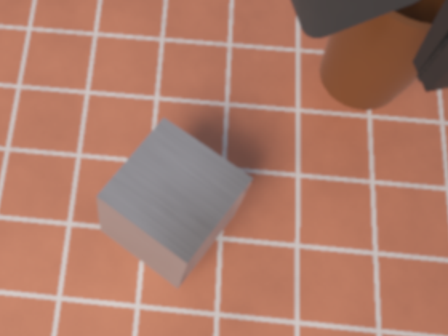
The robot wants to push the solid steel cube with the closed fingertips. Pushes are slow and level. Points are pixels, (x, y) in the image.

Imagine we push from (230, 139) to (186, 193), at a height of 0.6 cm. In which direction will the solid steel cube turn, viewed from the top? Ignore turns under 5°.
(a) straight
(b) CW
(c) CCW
a
